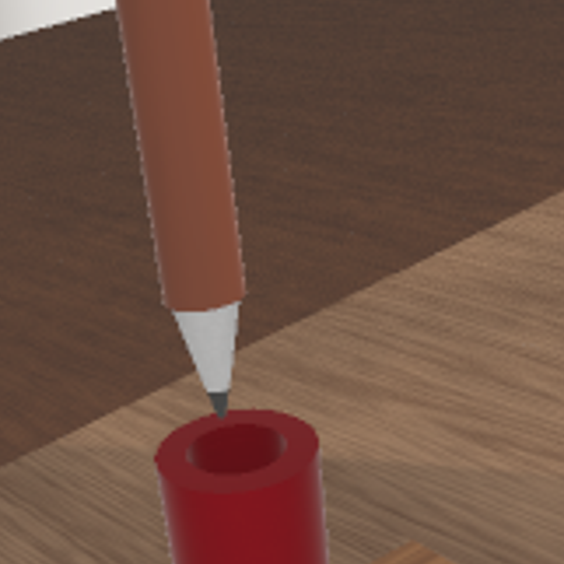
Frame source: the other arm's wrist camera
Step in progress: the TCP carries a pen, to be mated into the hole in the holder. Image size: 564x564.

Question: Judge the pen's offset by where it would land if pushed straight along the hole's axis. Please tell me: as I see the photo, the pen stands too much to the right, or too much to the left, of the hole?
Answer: Too much to the left

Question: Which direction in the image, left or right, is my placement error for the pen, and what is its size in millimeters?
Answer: Left, 1.3 mm

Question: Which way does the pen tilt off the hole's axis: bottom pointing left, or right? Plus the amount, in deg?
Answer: 0 degrees

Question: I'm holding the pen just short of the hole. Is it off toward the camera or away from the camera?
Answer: It's off toward the camera.

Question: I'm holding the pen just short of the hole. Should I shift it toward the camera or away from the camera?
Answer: I should shift it away from the camera.

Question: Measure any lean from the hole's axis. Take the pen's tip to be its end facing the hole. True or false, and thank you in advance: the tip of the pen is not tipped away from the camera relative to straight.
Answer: True

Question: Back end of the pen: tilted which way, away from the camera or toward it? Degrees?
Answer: Away from the camera, 3°

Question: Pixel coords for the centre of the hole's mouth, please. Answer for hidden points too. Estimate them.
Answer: (236, 448)

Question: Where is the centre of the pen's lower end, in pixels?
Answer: (221, 416)

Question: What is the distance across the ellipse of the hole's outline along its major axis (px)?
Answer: 99

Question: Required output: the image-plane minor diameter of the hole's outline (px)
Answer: 49

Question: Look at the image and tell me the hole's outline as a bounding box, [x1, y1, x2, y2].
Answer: [186, 424, 285, 474]

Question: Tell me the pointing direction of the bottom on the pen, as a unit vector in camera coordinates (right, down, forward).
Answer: [0.15, 0.89, 0.44]

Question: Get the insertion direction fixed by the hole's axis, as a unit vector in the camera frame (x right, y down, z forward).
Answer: [0.14, 0.86, 0.49]

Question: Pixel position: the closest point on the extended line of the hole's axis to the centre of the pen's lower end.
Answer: (229, 399)
